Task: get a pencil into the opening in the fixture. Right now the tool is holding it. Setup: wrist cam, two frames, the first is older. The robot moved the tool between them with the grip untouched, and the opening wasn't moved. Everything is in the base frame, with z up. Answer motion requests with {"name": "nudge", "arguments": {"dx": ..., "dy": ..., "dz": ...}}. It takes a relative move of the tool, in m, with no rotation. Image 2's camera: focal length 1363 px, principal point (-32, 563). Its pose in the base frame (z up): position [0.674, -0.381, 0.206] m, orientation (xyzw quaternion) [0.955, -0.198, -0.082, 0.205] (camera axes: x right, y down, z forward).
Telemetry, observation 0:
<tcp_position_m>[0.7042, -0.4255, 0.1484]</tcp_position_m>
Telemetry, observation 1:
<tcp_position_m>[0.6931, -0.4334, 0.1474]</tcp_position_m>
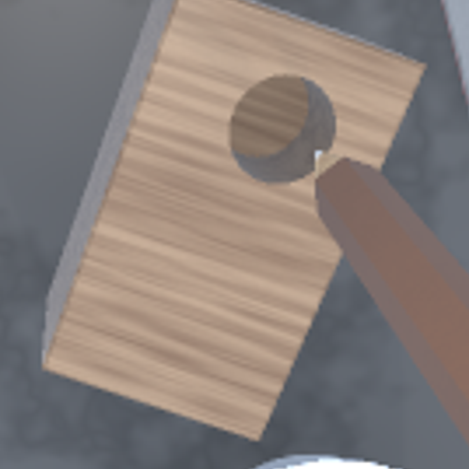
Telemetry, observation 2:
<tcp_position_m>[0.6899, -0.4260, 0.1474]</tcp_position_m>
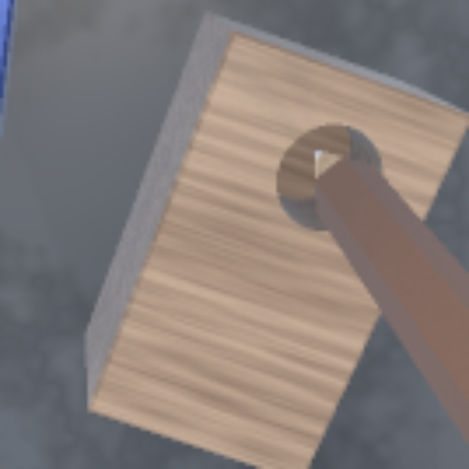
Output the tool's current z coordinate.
0.1474
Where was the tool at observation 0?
[0.7042, -0.4255, 0.1484]
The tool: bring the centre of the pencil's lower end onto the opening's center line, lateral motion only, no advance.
{"name": "nudge", "arguments": {"dx": 0.0003, "dy": -0.0034, "dz": 0.0000}}
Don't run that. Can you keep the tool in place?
{"name": "nudge", "arguments": {"dx": 0.0000, "dy": 0.0000, "dz": 0.0000}}
